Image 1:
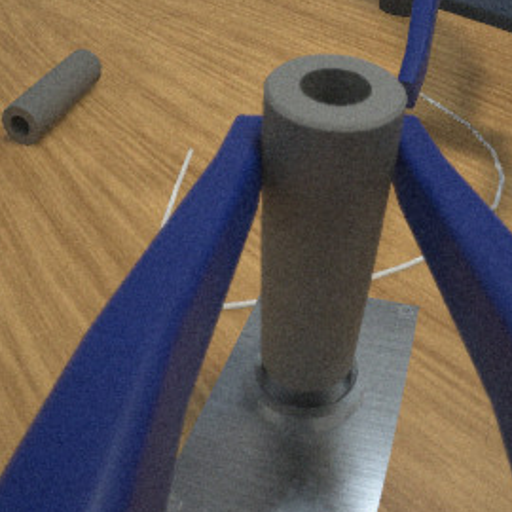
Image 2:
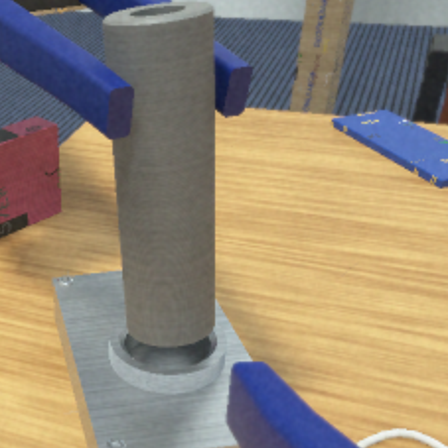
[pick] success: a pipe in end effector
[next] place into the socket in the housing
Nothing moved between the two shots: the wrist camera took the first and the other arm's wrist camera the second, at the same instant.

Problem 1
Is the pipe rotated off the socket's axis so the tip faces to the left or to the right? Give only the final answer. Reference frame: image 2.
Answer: right
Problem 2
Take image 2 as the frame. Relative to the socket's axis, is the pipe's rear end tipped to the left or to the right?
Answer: left
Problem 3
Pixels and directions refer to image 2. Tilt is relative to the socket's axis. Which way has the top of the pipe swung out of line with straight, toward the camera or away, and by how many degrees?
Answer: Away from the camera, 5°
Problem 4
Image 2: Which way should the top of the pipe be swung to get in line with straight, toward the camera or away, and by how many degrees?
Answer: Toward the camera, 5°
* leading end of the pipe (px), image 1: (307,351)
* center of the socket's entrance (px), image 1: (306,368)
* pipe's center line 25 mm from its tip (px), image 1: (312,310)
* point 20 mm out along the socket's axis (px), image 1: (308,332)
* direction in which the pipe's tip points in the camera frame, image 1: [-0.06, 0.83, 0.56]
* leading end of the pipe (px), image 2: (170,323)
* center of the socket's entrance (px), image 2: (167,338)
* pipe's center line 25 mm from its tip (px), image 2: (167,263)
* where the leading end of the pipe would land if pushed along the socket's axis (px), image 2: (169,340)
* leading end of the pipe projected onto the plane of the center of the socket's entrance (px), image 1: (306,365)
